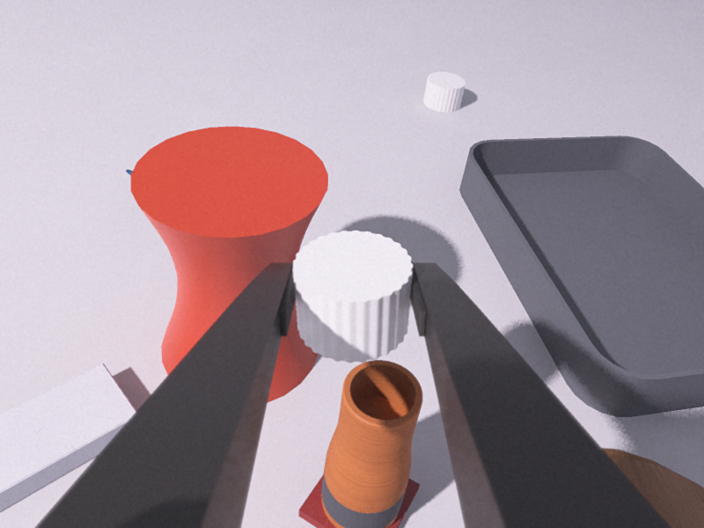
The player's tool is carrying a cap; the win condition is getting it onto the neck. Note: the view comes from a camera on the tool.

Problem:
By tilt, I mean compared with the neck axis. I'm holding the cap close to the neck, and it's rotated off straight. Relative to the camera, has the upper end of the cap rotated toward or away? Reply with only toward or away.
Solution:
away
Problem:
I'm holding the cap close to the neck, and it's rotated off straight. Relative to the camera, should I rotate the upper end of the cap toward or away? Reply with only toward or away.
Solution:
toward
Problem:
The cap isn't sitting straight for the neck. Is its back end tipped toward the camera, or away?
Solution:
Away
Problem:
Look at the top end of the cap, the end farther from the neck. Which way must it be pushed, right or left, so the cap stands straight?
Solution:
Right
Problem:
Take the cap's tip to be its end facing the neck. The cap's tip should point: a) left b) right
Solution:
a
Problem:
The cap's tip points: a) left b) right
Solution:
b
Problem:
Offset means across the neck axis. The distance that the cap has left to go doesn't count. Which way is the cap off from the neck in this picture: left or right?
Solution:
left
